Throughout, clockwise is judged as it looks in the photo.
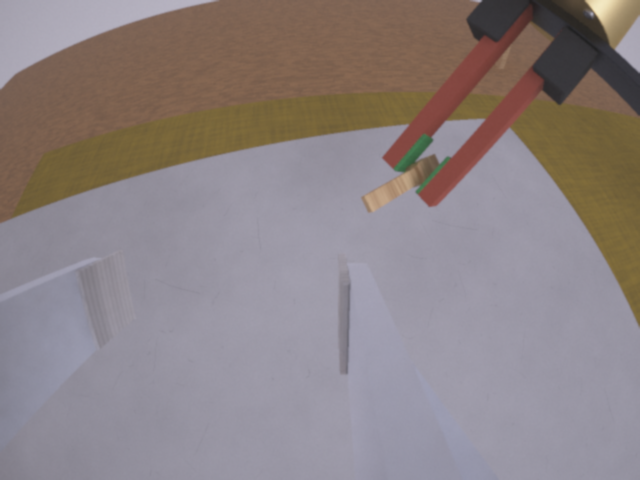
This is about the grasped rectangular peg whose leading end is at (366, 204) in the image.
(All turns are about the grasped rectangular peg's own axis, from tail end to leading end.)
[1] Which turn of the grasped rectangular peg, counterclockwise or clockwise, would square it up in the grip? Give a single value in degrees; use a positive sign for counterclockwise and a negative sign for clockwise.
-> 29
